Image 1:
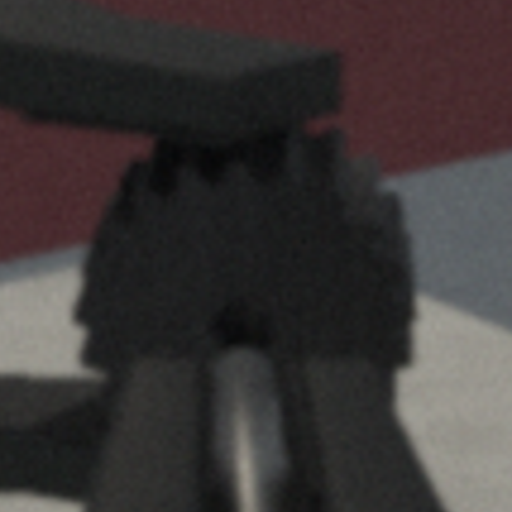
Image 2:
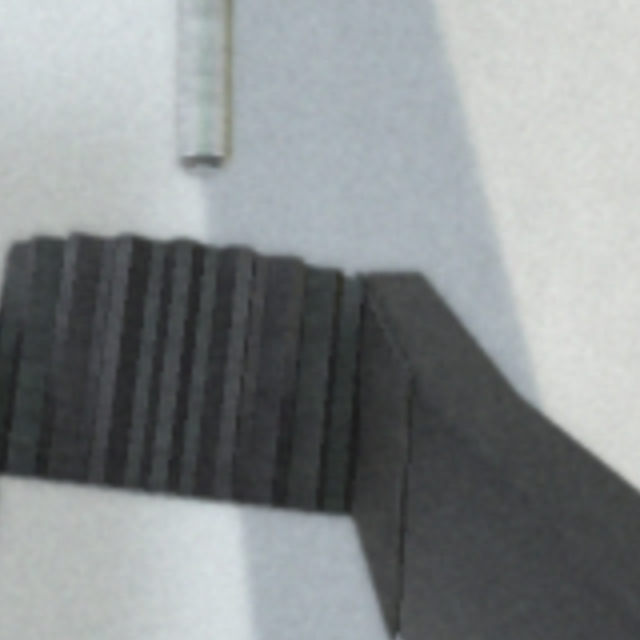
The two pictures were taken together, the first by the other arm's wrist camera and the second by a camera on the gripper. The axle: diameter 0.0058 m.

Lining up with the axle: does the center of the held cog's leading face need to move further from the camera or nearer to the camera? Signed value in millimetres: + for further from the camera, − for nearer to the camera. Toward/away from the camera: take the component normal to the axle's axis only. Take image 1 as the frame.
1

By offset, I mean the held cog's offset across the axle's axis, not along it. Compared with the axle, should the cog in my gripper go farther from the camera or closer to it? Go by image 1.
It should go farther from the camera.

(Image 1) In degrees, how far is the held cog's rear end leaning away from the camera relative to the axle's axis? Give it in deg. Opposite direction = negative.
-5
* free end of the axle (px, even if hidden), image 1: [242, 374]
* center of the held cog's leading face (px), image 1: [243, 327]
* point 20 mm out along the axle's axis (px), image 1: [237, 311]
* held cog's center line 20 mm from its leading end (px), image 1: [253, 255]
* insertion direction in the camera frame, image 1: [0.00, 0.27, -0.96]
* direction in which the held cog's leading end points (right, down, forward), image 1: [-0.08, 0.37, -0.93]
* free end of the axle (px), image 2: [203, 173]
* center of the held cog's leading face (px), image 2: [187, 271]
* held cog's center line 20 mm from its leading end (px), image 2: [162, 484]
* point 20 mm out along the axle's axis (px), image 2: [202, 377]
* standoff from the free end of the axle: 10 mm
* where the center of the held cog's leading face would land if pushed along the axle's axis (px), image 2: [188, 173]
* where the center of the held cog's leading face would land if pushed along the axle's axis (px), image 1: [246, 359]

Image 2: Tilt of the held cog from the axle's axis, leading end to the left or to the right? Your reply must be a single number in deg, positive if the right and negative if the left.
6
